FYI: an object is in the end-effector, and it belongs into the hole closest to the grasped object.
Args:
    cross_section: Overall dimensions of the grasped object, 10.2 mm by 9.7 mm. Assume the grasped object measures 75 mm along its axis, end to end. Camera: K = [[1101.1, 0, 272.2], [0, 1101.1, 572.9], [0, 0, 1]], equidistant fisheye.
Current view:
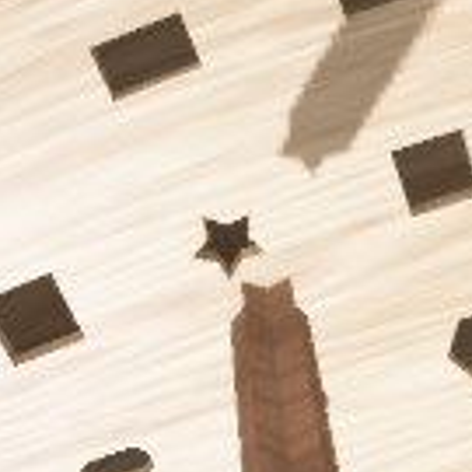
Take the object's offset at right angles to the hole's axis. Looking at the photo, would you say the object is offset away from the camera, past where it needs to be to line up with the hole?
No
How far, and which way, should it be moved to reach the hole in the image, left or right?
4 mm left
